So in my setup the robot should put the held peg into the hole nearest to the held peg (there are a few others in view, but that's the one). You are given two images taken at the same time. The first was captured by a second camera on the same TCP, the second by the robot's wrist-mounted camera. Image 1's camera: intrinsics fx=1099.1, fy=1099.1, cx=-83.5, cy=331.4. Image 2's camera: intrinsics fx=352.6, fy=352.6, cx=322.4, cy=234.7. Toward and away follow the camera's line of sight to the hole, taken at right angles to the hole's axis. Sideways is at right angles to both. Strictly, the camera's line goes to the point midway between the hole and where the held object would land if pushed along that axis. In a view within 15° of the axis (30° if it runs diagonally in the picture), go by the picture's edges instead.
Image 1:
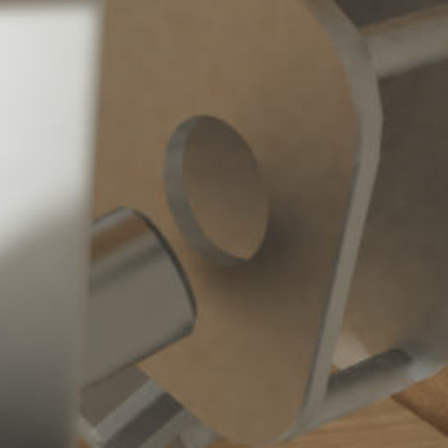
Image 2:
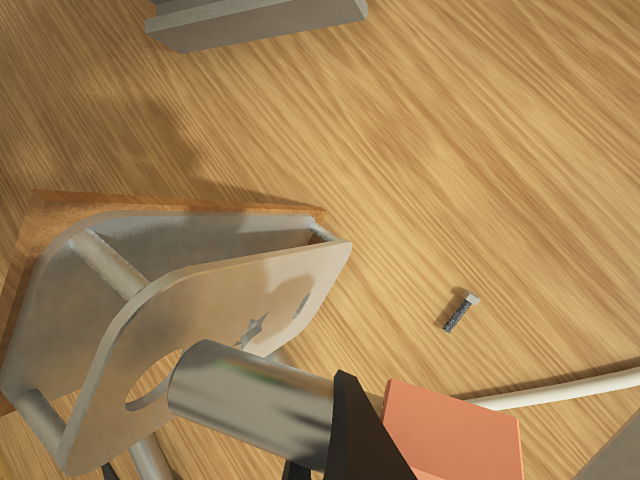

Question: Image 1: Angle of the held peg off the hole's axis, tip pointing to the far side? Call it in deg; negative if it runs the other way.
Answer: -18
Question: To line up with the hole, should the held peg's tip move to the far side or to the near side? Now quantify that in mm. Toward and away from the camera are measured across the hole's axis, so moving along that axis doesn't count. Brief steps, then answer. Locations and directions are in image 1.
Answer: Image 1: tip at (161, 266), hole at (212, 191)
Image 2: tip at (189, 374), hole at (159, 379)
Let g be the gap along the axis, d the offset away from image 1's camera, and s the offset downward in image 1
s ≈ 5.9 mm
In image 1 it looks 7.5 mm out along the axis: 0.79 g + 0.61 d - 0.02 s = 7.5
In image 2 it looks 4.6 mm across the axis (right is positive): 1.0 d + 0.06 s = 4.6
Solving: g = 6.4 mm, d = 4.2 mm
Final answer: near side, 4.2 mm
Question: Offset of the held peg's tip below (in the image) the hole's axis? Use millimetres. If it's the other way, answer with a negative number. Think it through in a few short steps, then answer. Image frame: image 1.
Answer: Tip at (161, 266), hole at (212, 191)
Gap along the axis ≈ 6.3 mm
Pushed straight in, it lands at (206, 250)
Its miss has a component of 53.9 px toward the bottom of the picture
Scale that way ≈ 9.13 px/mm
Offset = 53.9 / 9.13 = 5.9 mm
Final answer: 5.9
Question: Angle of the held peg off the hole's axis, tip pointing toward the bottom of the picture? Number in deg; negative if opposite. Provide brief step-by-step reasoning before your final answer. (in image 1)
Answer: Tip at (161, 266)
10 mm back along its center line: (81, 309)
If it were straight, that would be at (86, 293)
The difference has a component of 15.4 px toward the bottom of the picture
At about 9.31 px/mm, that's 15.4 / 9.31 = 1.7 mm
Its tail end leans asin(1.7 / 10) = 10° that way, so its tip points toward the top of the picture
Final answer: -10
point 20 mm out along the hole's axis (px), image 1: (58, 242)
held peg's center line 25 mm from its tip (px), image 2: (295, 412)
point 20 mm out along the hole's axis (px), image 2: (220, 441)
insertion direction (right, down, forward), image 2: [-0.79, -0.53, 0.31]
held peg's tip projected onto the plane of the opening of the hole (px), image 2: (170, 355)
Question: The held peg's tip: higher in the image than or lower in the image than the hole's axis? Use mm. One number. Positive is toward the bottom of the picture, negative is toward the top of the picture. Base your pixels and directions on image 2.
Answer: -4.7
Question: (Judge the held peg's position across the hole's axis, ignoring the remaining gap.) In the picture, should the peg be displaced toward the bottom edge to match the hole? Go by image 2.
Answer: Yes
